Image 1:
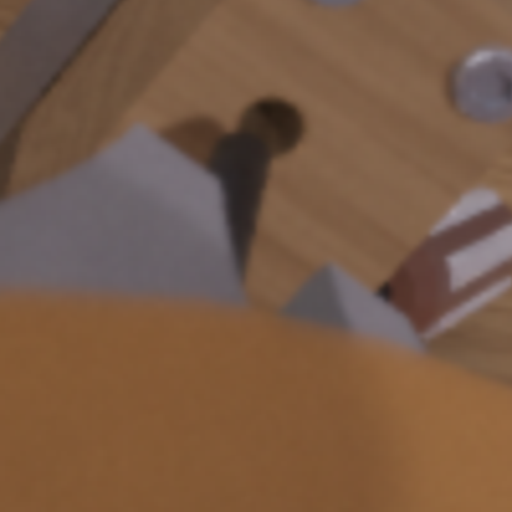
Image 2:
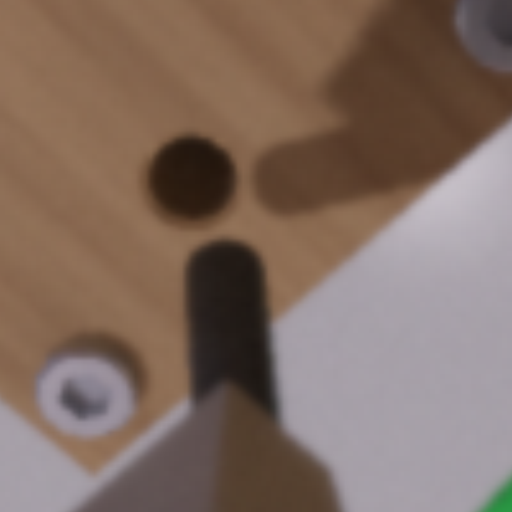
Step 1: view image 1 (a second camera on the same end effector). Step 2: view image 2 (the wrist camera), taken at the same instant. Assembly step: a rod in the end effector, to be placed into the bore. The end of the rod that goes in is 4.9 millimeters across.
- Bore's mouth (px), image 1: (271, 131)
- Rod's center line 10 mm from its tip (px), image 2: (232, 369)
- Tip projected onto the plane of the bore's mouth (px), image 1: (240, 114)
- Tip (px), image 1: (240, 158)
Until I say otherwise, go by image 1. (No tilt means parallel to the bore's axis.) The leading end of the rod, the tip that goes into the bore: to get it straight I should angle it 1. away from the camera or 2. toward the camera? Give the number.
2
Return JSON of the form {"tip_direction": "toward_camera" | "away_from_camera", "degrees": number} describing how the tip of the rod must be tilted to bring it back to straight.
{"tip_direction": "toward_camera", "degrees": 5}
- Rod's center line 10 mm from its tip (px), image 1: (228, 204)
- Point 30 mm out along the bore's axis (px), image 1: (278, 308)
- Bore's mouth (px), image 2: (192, 181)
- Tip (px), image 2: (224, 272)
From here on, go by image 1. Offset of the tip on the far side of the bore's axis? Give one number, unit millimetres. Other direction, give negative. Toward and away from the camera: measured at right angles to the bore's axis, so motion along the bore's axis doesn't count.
-1.7
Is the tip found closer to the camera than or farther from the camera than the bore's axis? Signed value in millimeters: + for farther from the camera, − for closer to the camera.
-1.7
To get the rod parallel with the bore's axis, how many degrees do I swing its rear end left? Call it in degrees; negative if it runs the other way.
-5
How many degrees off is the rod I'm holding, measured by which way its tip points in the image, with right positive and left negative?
5°
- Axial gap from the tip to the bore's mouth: 8.6 mm
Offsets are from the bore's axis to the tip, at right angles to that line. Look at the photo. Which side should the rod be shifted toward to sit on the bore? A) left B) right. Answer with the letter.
B
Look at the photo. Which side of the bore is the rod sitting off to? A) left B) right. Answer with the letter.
A
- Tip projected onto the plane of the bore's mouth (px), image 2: (230, 210)
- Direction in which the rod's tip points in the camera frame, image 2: [-0.06, -0.66, 0.75]
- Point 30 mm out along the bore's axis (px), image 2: (158, 431)
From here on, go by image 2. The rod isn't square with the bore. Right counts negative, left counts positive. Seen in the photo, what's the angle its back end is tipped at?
-6°
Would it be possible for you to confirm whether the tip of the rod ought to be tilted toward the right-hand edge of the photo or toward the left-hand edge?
It ought to be tilted toward the right-hand edge.
